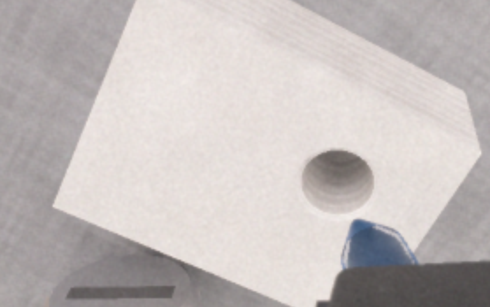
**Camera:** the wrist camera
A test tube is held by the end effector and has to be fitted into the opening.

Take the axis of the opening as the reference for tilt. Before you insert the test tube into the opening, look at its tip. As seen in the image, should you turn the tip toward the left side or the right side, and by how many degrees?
The right side, 15 degrees

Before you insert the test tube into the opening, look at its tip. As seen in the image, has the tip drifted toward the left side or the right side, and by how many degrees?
The left side, 15 degrees

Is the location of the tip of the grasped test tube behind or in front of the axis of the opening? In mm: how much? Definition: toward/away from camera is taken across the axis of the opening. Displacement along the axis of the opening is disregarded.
Behind, 4.2 mm

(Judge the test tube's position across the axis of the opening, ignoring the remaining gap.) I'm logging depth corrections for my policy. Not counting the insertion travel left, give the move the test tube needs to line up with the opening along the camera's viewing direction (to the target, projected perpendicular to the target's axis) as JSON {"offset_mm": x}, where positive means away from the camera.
{"offset_mm": -4.2}

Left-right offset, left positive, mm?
-3.5 mm
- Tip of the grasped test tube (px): (357, 225)
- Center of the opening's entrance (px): (337, 185)
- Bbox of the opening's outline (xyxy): [300, 152, 374, 217]
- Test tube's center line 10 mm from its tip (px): (374, 256)
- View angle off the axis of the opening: 29 degrees
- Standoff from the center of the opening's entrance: 5.9 mm
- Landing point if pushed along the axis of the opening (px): (357, 207)
